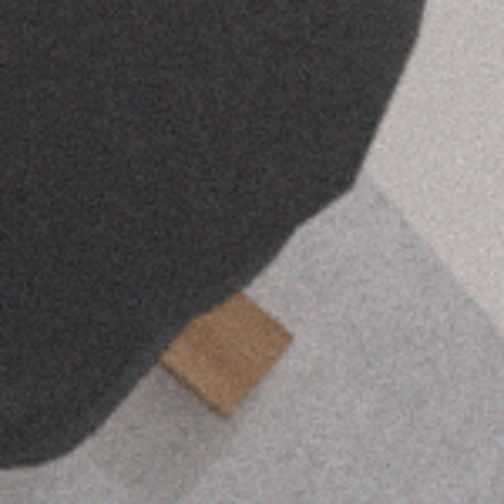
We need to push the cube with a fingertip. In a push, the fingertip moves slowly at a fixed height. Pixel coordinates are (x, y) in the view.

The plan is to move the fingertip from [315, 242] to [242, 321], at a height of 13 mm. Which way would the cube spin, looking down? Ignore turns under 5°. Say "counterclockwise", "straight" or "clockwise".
straight
